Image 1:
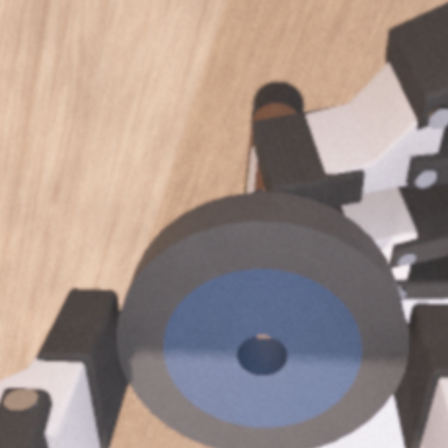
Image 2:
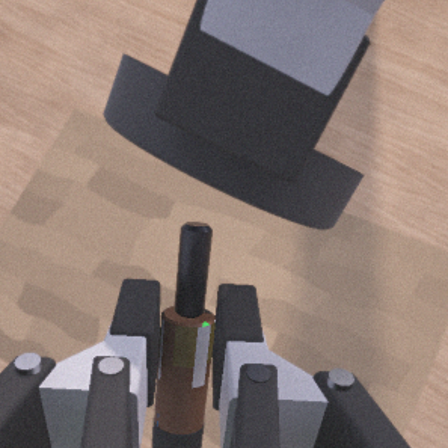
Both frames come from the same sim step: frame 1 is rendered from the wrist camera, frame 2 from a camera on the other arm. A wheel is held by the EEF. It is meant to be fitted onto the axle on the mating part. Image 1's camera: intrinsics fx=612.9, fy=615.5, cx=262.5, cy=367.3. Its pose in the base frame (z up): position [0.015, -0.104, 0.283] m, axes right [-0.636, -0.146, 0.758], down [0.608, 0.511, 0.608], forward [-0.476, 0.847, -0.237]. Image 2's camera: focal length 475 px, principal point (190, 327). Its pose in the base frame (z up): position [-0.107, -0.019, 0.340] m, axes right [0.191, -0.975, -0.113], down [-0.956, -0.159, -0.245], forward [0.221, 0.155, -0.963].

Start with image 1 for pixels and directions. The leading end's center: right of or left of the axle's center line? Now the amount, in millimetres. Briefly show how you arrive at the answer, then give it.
Leading end at (263, 318), axle at (264, 285)
Gap along the axis ≈ 11.9 mm
Pushed straight on, it lands at (267, 273)
Its miss has a component of 2.1 px right
Scale that way ≈ 4.64 px/mm
Offset = 2.1 / 4.64 = 0.5 mm
Final answer: 0.5 mm right
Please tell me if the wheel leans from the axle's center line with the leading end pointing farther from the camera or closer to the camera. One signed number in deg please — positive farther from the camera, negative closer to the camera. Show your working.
If it were straight, the wheel would be seen about 54° from end-on
It's seen about 34° from end-on
Its back end leans 54 - 34 = 20° closer to the camera, so its leading end points farther from the camera
Final answer: 20
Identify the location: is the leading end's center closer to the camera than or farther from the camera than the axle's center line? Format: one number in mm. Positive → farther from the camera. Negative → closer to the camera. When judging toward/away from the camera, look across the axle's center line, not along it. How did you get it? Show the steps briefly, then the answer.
Image 1: leading end at (263, 318), axle at (264, 285)
Image 2: leading end at (220, 171), axle at (197, 224)
Let g be the gap along the axis, d the offset away from image 1's camera, and s the offset to the right in image 1
s ≈ 0.4 mm
In image 1 it looks 6.7 mm out along the axis: 0.78 g + 0.63 d = 6.7
In image 2 it looks 4.1 mm across the axis (right is positive): -1.0 d - 0.07 s = 4.1
Solving: g = 11.9 mm, d = -4.1 mm
Final answer: -4.1
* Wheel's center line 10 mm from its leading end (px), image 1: (262, 348)
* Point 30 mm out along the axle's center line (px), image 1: (254, 407)
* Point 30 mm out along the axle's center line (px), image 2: (210, 77)
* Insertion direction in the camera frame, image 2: [-0.09, 0.92, 0.39]
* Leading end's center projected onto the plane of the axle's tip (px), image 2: (214, 226)
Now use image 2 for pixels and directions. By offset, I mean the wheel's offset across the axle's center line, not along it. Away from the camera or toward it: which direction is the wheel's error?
Toward the camera.
